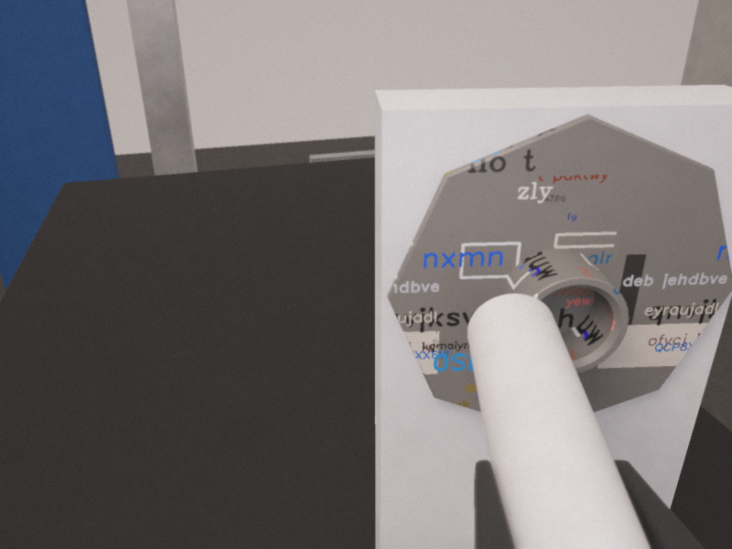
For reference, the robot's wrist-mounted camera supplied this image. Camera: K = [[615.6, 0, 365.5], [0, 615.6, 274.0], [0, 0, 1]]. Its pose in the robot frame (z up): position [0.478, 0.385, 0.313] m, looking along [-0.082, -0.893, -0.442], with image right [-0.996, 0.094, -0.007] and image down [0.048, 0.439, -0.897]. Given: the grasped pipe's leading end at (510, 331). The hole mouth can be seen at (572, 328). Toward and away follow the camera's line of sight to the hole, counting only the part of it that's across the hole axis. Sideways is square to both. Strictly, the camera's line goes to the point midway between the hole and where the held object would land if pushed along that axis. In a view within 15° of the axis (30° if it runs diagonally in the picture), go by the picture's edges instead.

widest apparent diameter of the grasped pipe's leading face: 88 px
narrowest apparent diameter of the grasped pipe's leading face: 71 px
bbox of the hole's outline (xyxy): [529, 290, 615, 364]
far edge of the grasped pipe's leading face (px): (529, 361)
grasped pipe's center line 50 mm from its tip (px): (542, 438)
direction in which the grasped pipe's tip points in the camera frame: [0.04, -0.48, 0.88]
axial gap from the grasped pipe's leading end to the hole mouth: 4.1 mm
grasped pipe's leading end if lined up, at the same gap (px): (576, 334)
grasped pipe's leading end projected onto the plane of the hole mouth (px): (507, 324)
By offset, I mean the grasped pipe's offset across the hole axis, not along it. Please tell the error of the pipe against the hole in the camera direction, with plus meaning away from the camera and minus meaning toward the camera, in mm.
-13.7 mm
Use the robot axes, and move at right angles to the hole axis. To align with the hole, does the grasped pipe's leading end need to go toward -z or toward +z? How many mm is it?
-z, 2.3 mm
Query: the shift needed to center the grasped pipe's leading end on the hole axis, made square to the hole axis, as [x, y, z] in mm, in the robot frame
[-22.4, 1.1, -2.3]
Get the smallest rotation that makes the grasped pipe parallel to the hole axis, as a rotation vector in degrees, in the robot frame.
[2, 0, 5]
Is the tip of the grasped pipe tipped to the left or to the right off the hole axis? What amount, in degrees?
right, 6 degrees
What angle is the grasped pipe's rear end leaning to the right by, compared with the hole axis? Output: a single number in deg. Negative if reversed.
-6
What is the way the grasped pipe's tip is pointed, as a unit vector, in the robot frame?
[-0.14, -0.99, 0.04]
